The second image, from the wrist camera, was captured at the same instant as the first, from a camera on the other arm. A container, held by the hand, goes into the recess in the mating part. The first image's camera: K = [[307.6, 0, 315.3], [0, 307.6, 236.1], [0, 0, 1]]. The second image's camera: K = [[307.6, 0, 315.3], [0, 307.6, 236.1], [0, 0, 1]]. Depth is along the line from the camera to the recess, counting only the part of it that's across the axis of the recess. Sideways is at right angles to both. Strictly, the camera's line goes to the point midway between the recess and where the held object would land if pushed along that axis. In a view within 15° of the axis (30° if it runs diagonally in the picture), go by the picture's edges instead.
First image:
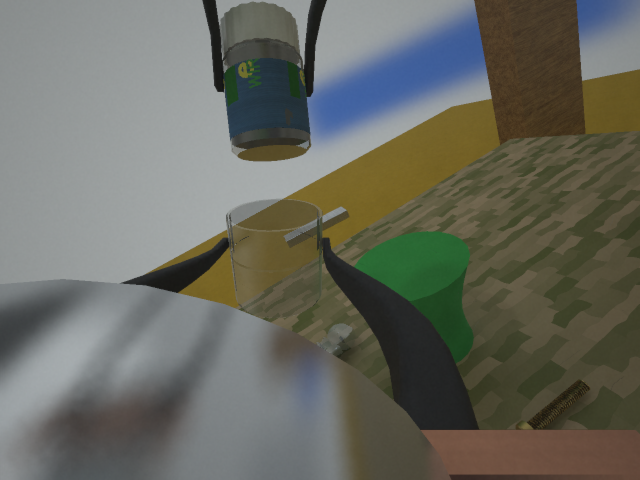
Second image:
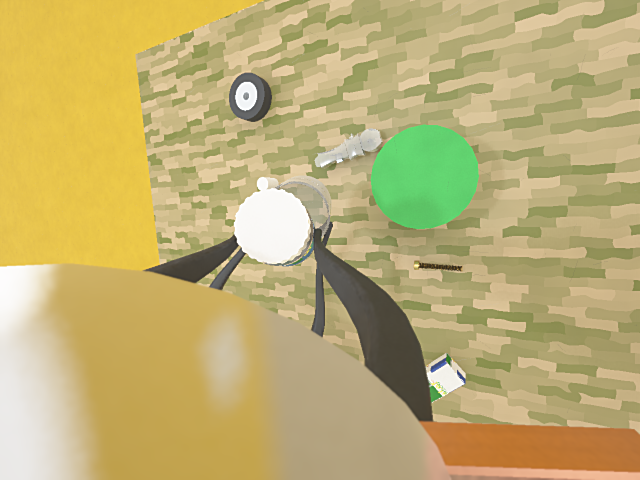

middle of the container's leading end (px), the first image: (272, 154)
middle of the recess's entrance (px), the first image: (274, 212)
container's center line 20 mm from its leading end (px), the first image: (267, 102)
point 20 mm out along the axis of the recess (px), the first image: (272, 168)
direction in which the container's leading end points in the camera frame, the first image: [0.10, 0.99, 0.05]
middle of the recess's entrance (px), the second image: (295, 215)
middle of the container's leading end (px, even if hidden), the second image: (288, 237)
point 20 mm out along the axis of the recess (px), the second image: (291, 223)
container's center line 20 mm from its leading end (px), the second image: (282, 233)
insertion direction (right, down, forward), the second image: [0.07, -0.28, 0.96]
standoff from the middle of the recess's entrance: 26.9 mm
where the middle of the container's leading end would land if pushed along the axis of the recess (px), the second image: (294, 225)
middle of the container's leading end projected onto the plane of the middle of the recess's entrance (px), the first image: (276, 217)
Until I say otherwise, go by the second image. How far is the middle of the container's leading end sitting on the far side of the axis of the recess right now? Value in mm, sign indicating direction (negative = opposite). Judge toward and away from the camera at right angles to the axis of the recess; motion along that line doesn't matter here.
+5.9
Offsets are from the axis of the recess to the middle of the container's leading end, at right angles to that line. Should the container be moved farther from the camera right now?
No
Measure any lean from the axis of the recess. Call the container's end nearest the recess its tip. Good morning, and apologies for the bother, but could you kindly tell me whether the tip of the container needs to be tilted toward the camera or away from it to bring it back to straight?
Toward
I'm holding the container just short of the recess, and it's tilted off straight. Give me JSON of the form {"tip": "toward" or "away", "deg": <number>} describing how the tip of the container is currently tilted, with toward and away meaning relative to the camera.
{"tip": "away", "deg": 20}
